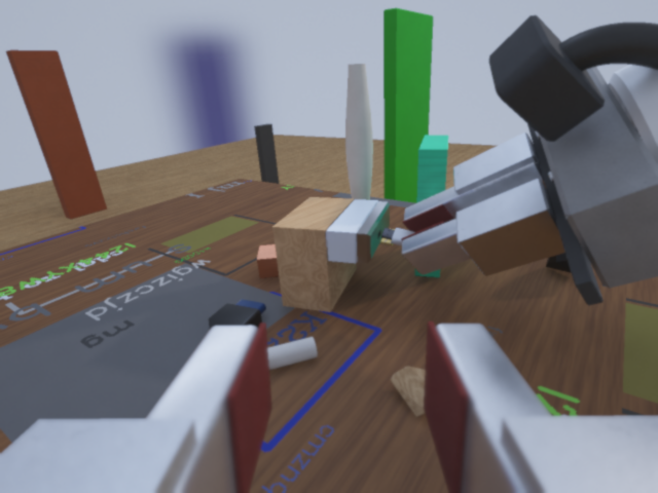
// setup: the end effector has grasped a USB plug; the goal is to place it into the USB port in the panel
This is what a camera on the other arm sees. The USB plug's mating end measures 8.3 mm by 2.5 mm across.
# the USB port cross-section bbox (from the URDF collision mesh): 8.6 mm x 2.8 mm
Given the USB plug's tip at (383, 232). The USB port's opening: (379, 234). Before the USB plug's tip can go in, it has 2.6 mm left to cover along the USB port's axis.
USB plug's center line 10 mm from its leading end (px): (398, 236)
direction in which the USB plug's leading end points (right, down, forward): [-0.94, -0.25, 0.24]
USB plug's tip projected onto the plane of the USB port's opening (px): (379, 232)

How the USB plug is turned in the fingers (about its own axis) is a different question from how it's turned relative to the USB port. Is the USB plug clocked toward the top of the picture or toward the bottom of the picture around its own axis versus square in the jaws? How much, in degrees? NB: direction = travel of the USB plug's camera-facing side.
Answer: Can't tell exactly from this view: probably between 28.0 deg up and 9.0 deg down. I'd look again from closer, or from another side.

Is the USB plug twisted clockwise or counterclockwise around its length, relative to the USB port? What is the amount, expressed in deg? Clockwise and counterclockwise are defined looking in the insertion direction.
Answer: Unclear from this view: somewhere between 3.0 deg clockwise and 34.0 deg counterclockwise. A closer look or another angle would help.

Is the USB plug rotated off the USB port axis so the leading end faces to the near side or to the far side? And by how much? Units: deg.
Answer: near side, 2.2 deg

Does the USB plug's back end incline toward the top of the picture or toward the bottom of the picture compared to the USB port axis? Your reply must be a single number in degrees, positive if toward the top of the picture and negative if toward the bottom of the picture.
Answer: -10.2

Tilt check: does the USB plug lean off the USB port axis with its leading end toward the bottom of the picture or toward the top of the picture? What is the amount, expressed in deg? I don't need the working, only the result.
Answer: up, 10.2 deg

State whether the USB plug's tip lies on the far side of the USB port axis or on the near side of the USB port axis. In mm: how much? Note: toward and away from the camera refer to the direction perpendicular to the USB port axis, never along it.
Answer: Hard to tell from this view: probably between 8.0 mm to the near side and 6.0 mm to the far side. A closer look or another angle would help.
